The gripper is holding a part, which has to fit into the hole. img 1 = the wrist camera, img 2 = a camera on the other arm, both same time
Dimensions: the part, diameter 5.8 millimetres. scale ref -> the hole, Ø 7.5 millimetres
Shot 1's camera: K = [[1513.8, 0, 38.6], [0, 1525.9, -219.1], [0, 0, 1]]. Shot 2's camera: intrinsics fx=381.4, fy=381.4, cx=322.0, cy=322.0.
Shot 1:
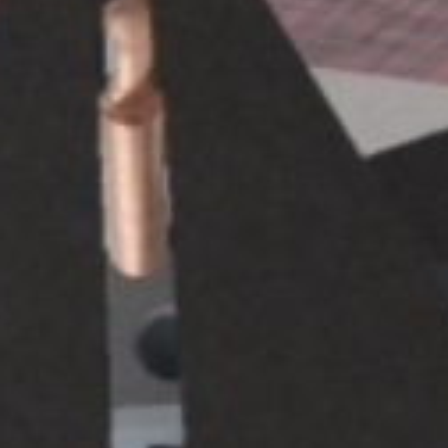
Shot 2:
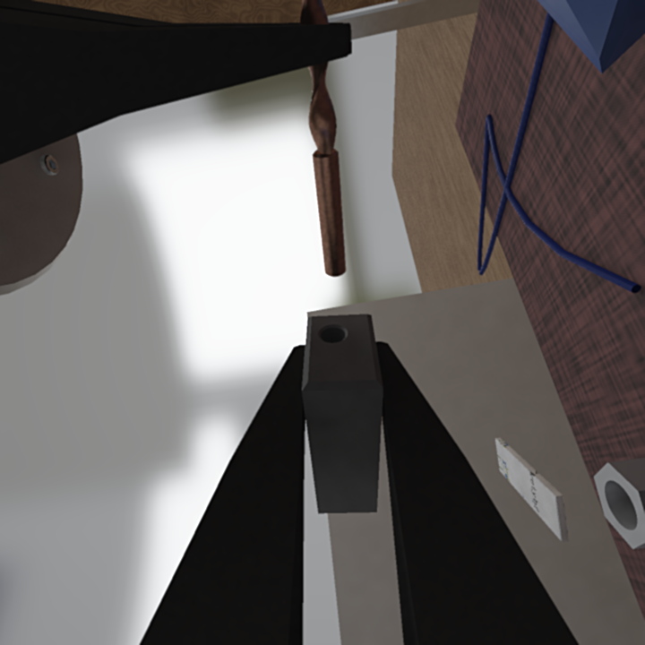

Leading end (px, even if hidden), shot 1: x=138, y=250
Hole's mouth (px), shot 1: x=172, y=344
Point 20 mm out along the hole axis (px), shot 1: x=160, y=259
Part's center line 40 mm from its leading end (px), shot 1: x=127, y=36
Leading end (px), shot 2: x=335, y=272
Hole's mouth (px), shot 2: x=332, y=333
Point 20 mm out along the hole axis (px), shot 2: x=329, y=273
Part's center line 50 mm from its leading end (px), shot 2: x=315, y=43
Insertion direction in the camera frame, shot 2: [0.06, 0.80, 0.59]
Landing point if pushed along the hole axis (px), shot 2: x=338, y=328
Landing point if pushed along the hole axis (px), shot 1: x=151, y=331
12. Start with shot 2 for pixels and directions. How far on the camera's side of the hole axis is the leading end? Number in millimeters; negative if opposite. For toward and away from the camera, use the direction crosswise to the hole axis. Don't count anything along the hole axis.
-2.2
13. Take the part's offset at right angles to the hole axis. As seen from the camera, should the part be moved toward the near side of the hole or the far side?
near
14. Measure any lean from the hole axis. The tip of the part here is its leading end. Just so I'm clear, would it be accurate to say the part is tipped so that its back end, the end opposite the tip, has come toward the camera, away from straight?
Yes
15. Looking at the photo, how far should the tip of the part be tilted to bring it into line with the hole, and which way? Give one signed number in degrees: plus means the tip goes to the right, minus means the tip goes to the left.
-2°
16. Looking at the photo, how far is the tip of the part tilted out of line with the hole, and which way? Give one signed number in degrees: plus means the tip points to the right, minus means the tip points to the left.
2°
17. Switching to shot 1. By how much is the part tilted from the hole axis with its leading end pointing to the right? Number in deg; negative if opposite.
-3
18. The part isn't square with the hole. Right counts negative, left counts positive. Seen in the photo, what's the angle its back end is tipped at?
-3°
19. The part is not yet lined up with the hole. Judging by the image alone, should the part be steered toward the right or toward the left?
Toward the right
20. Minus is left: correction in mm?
2.0 mm
